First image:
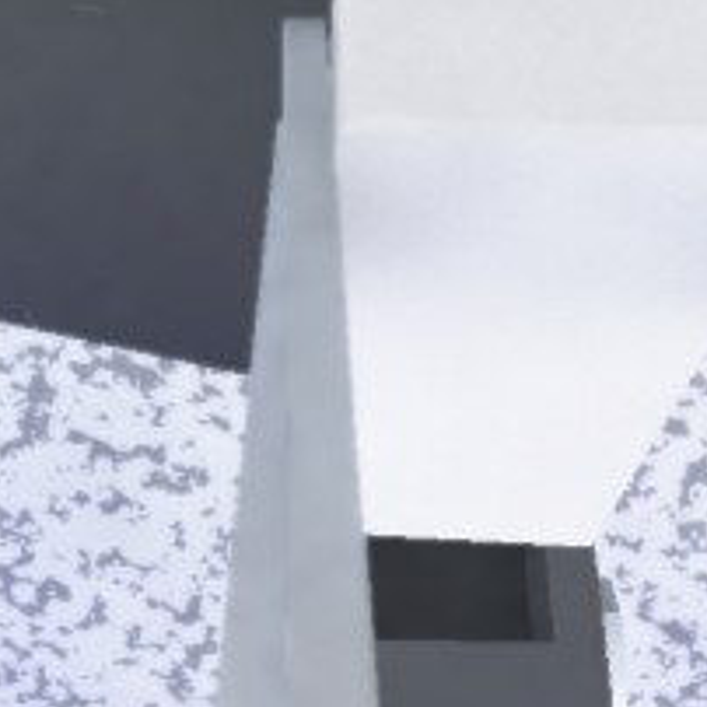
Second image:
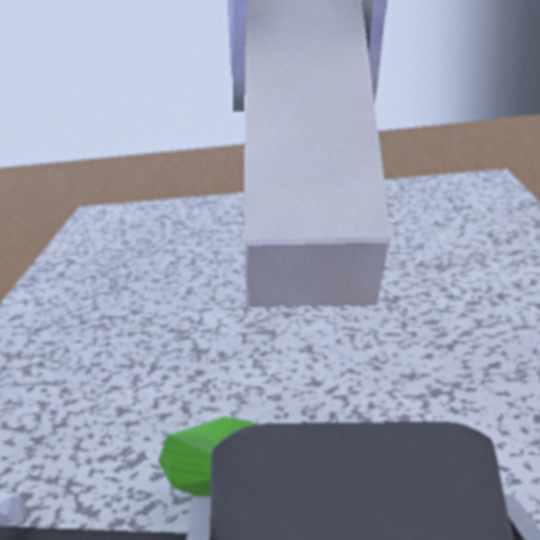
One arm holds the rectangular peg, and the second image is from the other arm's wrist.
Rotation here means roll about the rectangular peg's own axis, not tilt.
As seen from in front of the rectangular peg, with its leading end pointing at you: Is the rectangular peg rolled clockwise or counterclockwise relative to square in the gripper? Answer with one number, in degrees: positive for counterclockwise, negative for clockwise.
2.6
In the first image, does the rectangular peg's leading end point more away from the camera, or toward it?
Away
